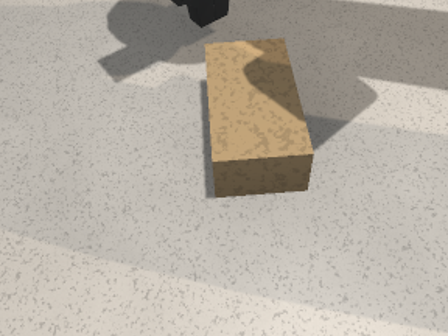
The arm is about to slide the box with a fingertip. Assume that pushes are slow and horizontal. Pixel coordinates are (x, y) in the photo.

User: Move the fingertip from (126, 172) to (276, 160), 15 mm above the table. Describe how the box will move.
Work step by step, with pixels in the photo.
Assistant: In the photo, it goes mostly right.
The center of mass is at (252, 111).
The push's line passes below the center of mass.
Pushing right, below the center of mass, turns it counterclockwise.
Answer: It slides, and turns counterclockwise by about 45° (seen from above).
